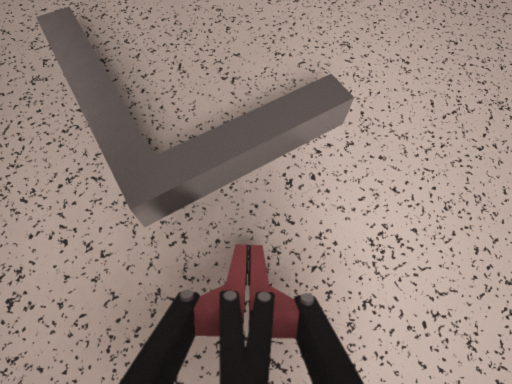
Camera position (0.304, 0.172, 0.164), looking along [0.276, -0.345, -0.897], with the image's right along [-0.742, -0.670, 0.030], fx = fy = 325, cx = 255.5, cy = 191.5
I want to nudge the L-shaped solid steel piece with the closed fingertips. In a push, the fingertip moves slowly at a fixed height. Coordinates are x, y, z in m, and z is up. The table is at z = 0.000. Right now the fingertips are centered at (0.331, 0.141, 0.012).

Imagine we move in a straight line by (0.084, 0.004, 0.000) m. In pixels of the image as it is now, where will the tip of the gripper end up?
(129, 157)

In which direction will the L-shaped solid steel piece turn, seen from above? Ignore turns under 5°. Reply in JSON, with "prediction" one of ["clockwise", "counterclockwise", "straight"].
{"prediction": "clockwise"}

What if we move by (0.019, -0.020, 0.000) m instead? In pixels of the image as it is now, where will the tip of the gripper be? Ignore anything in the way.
(247, 202)

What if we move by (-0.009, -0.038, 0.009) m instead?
(315, 206)

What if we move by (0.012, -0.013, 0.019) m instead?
(249, 206)
